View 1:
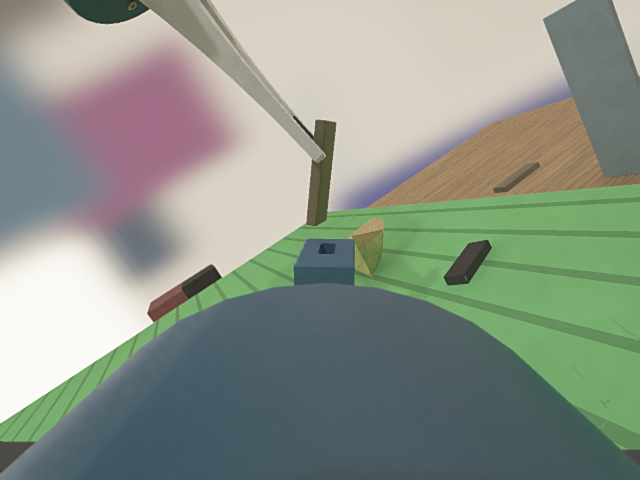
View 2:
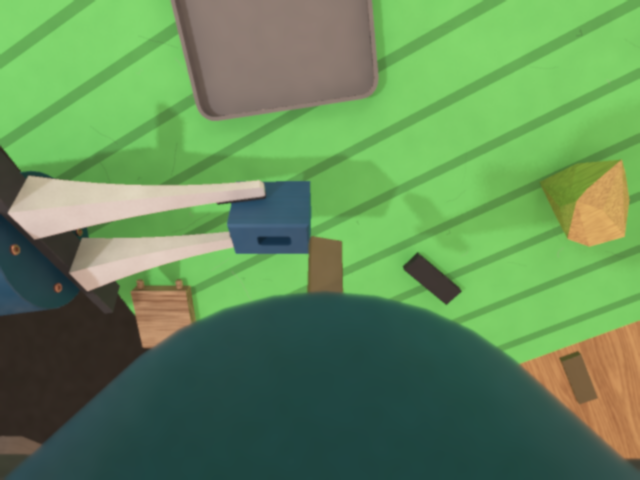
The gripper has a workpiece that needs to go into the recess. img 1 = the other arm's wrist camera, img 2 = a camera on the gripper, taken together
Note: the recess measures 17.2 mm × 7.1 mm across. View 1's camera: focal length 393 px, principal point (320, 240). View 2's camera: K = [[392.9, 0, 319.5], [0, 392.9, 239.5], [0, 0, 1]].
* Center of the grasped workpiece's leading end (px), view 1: (316, 222)
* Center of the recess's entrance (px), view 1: (327, 248)
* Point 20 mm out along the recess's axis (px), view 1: (327, 203)
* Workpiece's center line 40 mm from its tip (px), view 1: (324, 140)
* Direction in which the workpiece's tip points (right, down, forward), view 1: [-0.10, 0.96, 0.27]
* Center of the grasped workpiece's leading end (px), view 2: (325, 240)
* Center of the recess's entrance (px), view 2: (274, 240)
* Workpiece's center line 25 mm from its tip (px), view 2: (325, 287)
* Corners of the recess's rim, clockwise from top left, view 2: (256, 236), (290, 236), (291, 245), (258, 245)
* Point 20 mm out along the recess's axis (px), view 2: (271, 273)
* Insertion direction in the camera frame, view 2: [0.01, -0.77, 0.63]
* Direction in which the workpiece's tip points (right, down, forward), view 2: [0.01, -0.83, 0.55]
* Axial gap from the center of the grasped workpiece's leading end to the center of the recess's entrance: 5.8 mm
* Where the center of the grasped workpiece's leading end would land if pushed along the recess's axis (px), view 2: (325, 231)
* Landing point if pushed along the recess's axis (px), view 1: (316, 233)
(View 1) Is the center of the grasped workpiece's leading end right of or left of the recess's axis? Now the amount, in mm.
Left, 5.0 mm
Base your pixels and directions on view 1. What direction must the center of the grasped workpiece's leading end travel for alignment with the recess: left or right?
Right
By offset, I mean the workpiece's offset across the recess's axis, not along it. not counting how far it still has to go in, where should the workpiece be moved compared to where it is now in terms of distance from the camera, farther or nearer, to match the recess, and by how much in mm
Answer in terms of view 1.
nearer, 26.6 mm
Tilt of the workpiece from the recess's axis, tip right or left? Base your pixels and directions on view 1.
Left
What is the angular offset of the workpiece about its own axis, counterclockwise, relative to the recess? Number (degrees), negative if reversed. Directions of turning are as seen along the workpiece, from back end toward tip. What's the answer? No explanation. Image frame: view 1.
-16
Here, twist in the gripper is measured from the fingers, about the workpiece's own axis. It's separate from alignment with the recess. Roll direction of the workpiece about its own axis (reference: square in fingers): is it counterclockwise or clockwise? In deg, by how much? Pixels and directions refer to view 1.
Clockwise, 16°
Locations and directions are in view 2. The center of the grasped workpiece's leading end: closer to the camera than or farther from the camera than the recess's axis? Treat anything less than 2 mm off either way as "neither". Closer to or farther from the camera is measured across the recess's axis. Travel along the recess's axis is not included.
Closer
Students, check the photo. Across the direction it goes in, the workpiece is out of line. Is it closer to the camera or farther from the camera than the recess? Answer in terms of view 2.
Closer
